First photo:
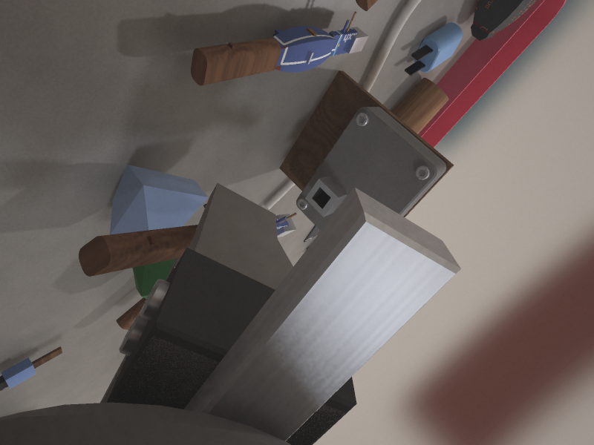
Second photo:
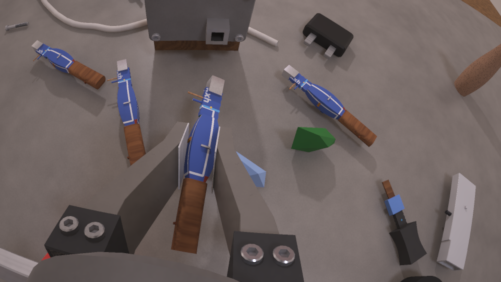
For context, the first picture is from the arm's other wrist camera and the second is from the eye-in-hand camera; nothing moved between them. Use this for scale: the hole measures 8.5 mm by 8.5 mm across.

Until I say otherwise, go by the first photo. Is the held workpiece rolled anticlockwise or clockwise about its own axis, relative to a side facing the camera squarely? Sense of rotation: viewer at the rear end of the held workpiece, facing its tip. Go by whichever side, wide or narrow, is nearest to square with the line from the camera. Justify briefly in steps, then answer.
Across its tip, its midline runs from (283, 217) to (290, 232)
Square to the camera, that would run from (285, 216) to (287, 233)
So it's rolled about 17° anticlockwise
Final answer: Anticlockwise

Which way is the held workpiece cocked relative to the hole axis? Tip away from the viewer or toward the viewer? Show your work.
If it were straight, the held workpiece would be seen about 40° from end-on
It's seen about 30° from end-on
Its rear end leans 40 - 30 = 10° toward the viewer, so its tip points away from the viewer
Final answer: Away

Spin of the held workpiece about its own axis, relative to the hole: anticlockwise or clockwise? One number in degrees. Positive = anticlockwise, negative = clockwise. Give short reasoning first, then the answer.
Across its tip, its midline runs from (283, 217) to (290, 232)
Matched to the hole, that would run from (281, 219) to (292, 231)
So it's rolled about 20° clockwise
Final answer: -20

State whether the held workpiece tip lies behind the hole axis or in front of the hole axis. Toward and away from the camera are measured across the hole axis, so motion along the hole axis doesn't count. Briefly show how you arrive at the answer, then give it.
The first photo: tip at (286, 225), hole at (321, 198)
The second photo: tip at (215, 80), hole at (217, 36)
Let g be the gap along the axis, d the offset away from the first photo's camera, and s the offset downward in the first photo
s ≈ 6.1 mm
In the first photo it looks 18.1 mm out along the axis: 0.55 g + 0.83 d - 0.02 s = 18.1
In the second photo it looks -2.1 mm across the axis (right is positive): 0.82 d + 0.57 s = -2.1
Solving: g = 43.4 mm, d = -6.8 mm
Final answer: In front

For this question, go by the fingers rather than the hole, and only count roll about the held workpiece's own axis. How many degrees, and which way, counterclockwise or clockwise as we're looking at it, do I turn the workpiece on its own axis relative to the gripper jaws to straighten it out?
23 degrees counterclockwise

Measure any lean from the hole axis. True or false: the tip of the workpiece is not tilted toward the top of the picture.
True

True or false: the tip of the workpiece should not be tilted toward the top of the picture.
False
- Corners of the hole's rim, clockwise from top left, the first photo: (319, 186), (330, 197), (322, 209), (311, 198)
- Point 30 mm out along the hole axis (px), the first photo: (288, 210)
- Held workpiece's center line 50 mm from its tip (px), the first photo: (210, 237)
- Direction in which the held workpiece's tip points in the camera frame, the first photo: [0.46, -0.07, 0.88]
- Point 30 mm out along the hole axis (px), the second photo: (219, 71)
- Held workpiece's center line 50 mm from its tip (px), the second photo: (198, 166)
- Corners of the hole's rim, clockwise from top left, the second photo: (211, 32), (224, 32), (223, 41), (210, 41)
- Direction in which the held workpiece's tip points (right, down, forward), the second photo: [0.11, -0.90, 0.41]
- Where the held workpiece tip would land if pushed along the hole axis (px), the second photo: (213, 27)
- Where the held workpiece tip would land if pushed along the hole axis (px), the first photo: (335, 204)
